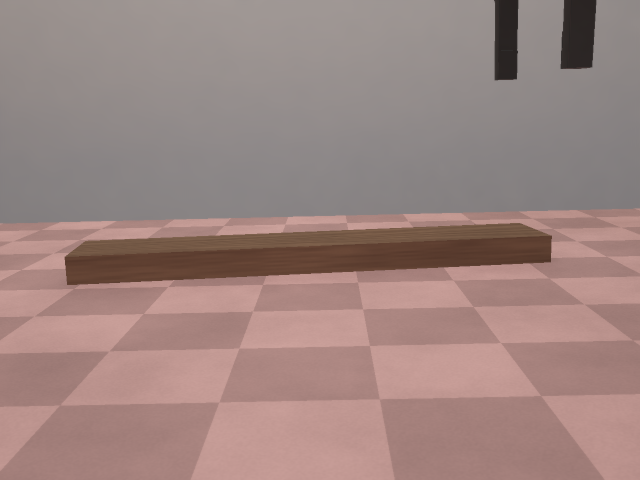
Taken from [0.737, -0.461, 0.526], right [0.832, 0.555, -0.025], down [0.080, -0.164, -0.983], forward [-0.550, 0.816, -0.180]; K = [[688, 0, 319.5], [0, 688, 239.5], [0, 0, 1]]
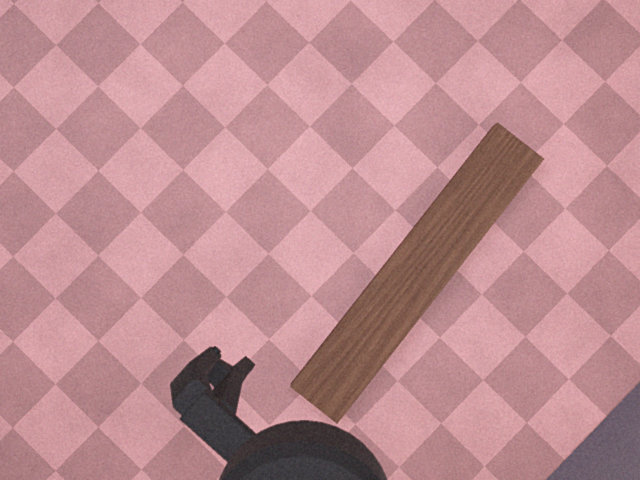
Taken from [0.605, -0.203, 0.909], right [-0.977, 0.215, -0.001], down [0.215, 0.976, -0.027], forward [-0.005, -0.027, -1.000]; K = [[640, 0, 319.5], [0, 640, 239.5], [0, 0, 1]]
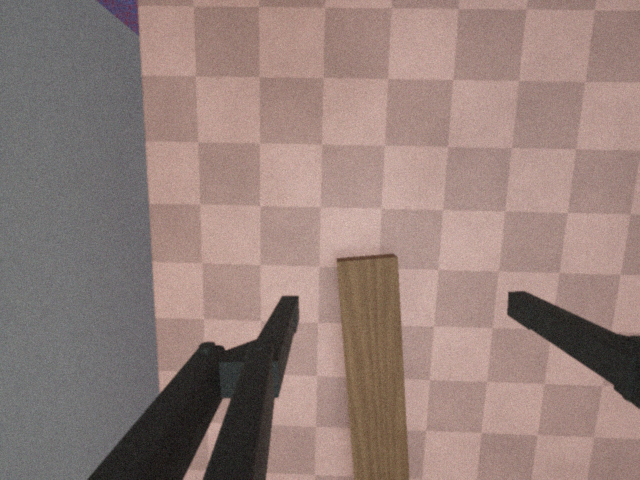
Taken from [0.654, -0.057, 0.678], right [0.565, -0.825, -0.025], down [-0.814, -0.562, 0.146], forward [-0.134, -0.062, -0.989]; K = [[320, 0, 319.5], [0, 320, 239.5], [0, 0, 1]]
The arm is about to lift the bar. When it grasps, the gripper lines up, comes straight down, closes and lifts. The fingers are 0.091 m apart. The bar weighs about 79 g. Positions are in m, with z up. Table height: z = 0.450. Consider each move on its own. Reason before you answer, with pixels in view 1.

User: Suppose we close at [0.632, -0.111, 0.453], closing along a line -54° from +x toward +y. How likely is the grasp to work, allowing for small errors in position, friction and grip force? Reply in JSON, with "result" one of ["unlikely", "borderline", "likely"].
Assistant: Open fingertips: [503, 236] and [564, 271]
Their height above the table: 0.003 m
Way in: clear.
The fingers overlap it by 0.011 m from their tips.
Width at the pads: 0.041 m
Once gripped, the pads press on it head-on.
Weight: about 79 g
Center of mass: [312, 251], 0.114 m horizontally from the middle of where it's gripped
The pads can hold that.
Answer: {"result": "likely"}

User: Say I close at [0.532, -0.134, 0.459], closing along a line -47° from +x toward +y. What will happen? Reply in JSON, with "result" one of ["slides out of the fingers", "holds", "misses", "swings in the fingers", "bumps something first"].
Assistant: Open fingertips: [328, 220] and [360, 246]
Their height above the table: 0.009 m
Way in: a finger hits the bar at [370, 239].
Answer: {"result": "bumps something first"}

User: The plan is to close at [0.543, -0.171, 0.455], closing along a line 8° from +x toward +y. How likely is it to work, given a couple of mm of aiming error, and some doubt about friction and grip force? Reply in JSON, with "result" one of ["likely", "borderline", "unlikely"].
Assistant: Open fingertips: [247, 247] and [406, 258]
Their height above the table: 0.005 m
Way in: a finger hits the bar at [410, 240].
Answer: {"result": "unlikely"}

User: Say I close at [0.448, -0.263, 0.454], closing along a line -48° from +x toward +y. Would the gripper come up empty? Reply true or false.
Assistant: Open fingertips: [73, 251] and [31, 293]
Their height above the table: 0.004 m
Way in: clear.
Between the pads: nothing. They close 0.003 m to the side of it.
Answer: true
